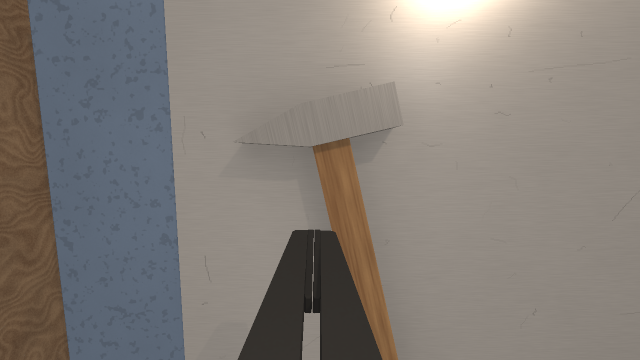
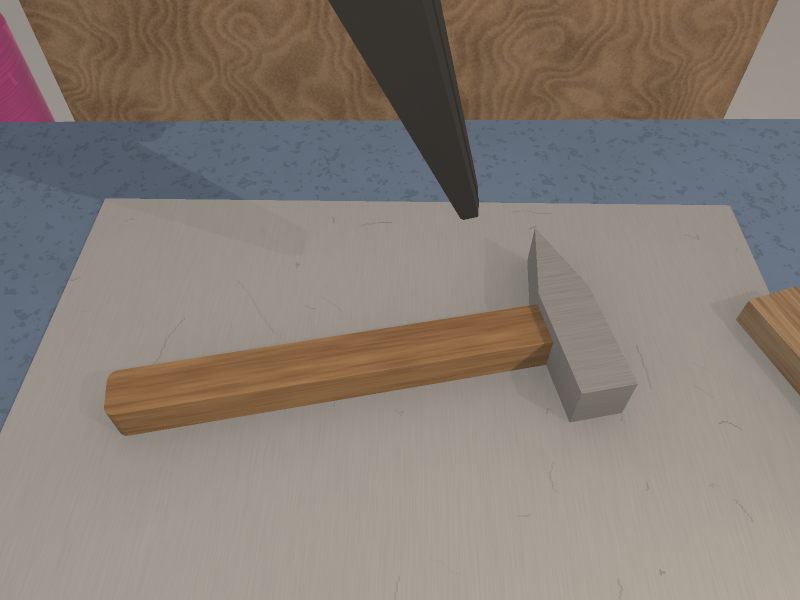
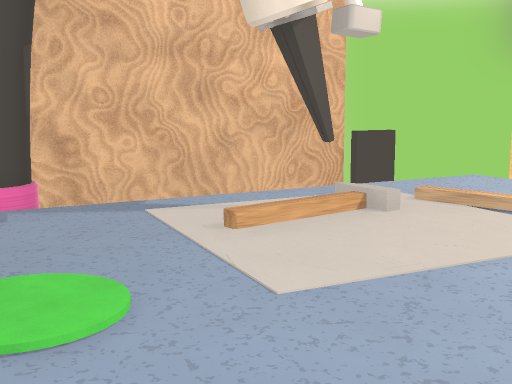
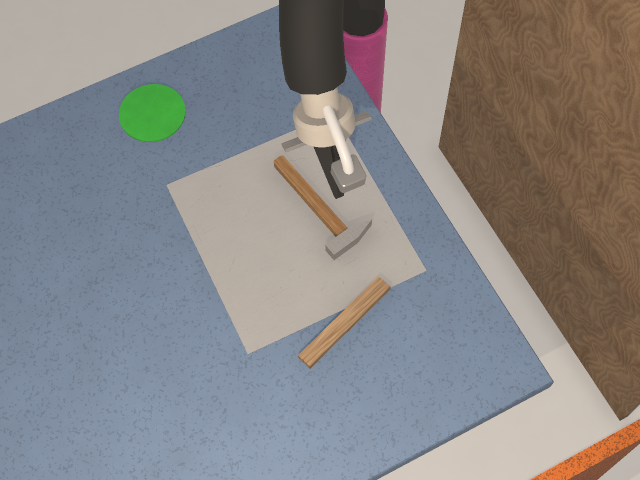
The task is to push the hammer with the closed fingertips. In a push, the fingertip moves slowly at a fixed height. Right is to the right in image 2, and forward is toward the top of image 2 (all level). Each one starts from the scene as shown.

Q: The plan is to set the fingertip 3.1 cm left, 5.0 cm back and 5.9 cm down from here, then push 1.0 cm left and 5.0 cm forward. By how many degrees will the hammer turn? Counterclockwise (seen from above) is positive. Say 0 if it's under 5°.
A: -27

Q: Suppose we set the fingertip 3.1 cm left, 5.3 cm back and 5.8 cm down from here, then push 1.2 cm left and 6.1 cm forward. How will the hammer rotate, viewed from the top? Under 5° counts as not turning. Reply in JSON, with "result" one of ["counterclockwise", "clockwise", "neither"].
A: {"result": "clockwise"}

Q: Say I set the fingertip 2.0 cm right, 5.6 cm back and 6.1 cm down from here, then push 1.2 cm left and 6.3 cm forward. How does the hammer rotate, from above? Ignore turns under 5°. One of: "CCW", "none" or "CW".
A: CW

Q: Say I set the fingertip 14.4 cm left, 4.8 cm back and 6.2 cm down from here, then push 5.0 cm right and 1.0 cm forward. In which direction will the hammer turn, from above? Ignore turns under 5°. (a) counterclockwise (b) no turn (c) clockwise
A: b

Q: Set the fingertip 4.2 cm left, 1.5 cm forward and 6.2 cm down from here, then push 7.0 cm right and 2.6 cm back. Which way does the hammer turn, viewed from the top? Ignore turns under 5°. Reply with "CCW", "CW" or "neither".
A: CCW

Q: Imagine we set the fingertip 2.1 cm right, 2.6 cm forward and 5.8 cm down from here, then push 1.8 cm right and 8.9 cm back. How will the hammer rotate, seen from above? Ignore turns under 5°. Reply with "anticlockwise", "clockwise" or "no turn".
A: anticlockwise

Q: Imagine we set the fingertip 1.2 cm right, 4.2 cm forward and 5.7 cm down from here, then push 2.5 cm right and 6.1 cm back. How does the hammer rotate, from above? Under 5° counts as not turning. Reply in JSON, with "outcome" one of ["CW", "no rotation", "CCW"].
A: {"outcome": "no rotation"}

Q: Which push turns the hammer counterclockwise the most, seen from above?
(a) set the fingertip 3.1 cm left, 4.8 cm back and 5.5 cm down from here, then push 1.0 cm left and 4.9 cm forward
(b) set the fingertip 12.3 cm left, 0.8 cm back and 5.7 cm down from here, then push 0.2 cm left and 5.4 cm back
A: (b)
